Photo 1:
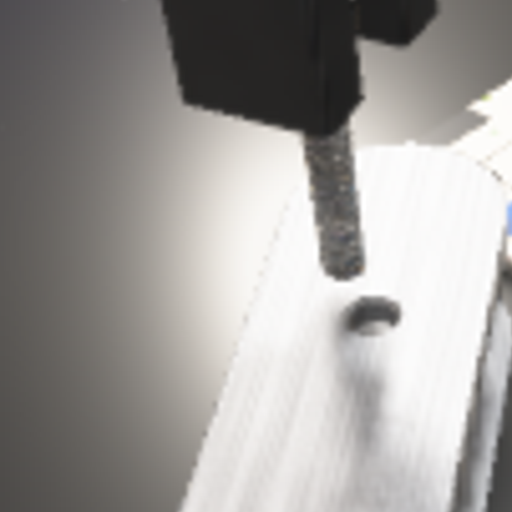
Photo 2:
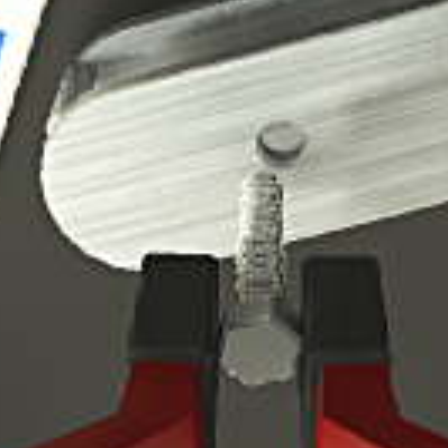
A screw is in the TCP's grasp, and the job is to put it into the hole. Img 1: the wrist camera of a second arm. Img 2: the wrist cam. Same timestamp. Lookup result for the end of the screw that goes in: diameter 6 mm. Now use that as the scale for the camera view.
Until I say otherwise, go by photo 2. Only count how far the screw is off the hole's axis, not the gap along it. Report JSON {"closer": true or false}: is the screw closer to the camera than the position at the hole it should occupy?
{"closer": false}
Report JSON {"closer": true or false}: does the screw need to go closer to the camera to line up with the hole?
{"closer": true}
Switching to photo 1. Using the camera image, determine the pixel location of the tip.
(344, 266)
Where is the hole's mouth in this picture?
(372, 315)
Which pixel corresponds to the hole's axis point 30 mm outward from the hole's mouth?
(348, 125)
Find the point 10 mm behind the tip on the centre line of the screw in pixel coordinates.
(336, 206)
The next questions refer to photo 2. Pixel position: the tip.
(261, 189)
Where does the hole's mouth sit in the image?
(283, 145)
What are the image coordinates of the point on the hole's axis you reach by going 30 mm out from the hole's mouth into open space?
(285, 256)
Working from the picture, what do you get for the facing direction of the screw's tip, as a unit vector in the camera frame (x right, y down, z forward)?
[0.00, -0.36, 0.93]
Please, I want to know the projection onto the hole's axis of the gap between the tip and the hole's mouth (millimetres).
4.2 mm
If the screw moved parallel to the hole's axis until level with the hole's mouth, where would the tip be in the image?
(261, 175)
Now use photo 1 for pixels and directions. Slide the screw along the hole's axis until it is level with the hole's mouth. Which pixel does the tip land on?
(347, 291)
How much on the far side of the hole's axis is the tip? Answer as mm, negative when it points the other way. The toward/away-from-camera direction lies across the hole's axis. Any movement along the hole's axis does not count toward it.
+5.2
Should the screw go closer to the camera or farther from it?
Closer
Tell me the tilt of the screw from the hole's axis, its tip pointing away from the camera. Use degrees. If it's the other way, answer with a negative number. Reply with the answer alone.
0.0
